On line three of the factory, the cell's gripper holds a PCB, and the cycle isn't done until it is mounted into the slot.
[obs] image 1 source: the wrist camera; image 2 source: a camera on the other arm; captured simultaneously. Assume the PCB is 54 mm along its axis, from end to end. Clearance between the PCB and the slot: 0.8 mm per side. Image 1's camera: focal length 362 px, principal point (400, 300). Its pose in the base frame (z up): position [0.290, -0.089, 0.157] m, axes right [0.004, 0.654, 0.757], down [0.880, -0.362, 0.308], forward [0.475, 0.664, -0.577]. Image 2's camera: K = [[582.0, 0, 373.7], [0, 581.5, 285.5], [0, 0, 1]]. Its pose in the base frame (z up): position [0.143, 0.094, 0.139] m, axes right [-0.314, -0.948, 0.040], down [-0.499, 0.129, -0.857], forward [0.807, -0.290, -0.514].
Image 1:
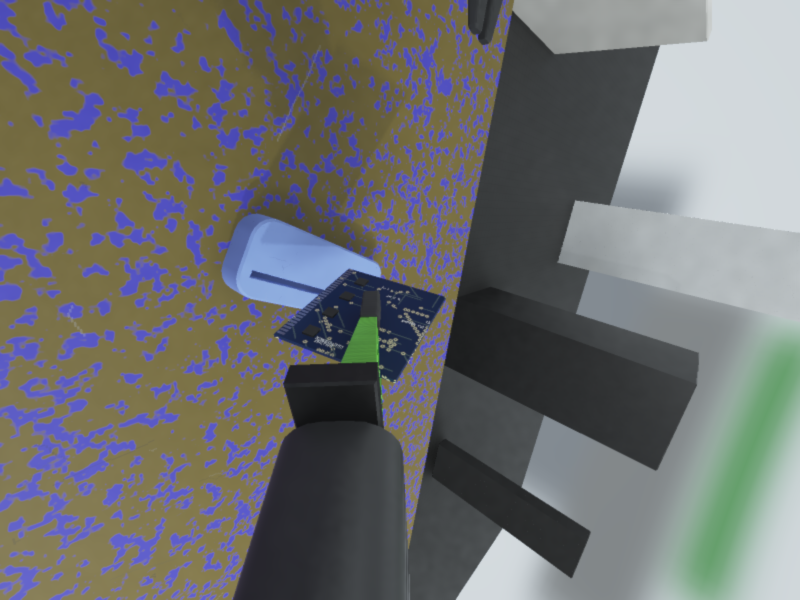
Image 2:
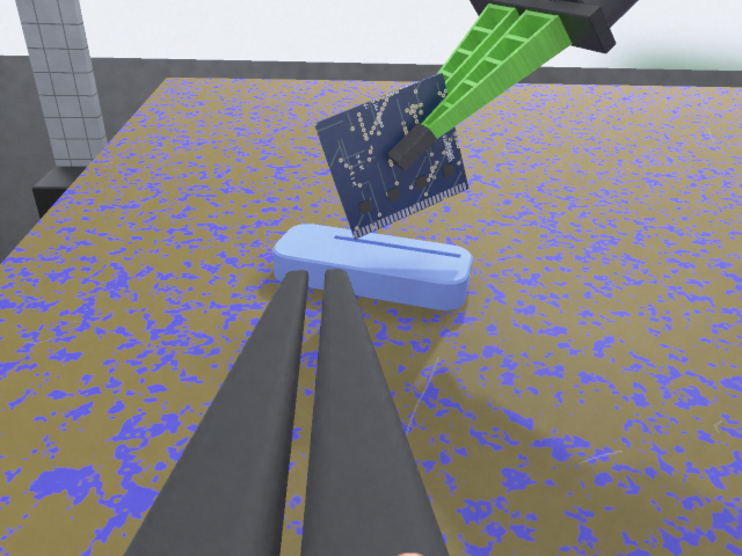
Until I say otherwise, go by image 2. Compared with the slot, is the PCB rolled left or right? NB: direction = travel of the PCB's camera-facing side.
right
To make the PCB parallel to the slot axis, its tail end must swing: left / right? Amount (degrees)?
19° right
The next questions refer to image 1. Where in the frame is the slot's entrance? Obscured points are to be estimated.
(304, 287)
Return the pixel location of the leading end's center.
(316, 298)
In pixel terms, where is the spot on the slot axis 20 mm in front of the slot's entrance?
(330, 300)
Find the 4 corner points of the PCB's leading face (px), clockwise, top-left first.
(274, 332), (347, 269), (347, 271), (275, 335)
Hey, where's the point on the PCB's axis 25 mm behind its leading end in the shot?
(364, 313)
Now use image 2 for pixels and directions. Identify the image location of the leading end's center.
(412, 213)
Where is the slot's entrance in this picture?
(396, 246)
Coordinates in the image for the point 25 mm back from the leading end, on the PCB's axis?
(398, 162)
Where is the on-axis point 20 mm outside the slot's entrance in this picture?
(398, 206)
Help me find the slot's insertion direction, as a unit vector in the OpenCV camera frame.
[-0.04, 0.86, 0.51]
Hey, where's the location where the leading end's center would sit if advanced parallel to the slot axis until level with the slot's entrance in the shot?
(409, 247)
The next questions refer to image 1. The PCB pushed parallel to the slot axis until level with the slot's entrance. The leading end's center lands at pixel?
(294, 287)
